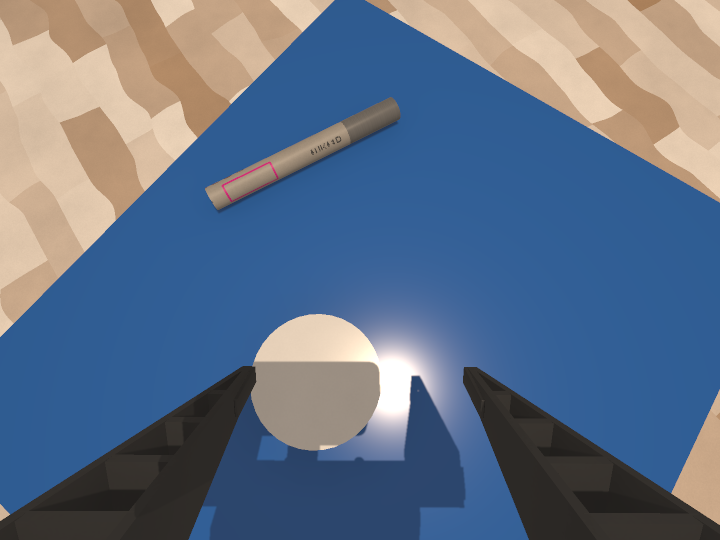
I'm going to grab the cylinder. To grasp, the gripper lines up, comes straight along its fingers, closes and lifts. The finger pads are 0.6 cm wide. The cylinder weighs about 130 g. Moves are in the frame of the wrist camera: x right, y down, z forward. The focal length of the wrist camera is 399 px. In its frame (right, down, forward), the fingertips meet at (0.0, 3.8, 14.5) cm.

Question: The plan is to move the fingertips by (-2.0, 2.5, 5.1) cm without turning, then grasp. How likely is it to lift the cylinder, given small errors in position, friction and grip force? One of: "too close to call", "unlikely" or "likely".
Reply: likely

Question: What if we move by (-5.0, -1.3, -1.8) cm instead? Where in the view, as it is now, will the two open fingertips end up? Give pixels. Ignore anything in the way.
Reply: (82, 348) and (319, 349)

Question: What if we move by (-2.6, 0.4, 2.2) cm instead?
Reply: (206, 368) and (386, 369)

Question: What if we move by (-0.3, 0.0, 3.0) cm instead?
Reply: (267, 356) and (439, 356)

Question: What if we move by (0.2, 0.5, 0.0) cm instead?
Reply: (260, 387) and (467, 387)

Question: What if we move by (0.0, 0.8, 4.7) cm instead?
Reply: (281, 365) and (437, 366)

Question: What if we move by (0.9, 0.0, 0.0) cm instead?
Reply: (282, 373) and (489, 374)

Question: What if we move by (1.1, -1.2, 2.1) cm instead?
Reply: (296, 330) and (477, 331)

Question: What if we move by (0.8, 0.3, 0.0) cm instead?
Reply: (278, 383) and (485, 384)
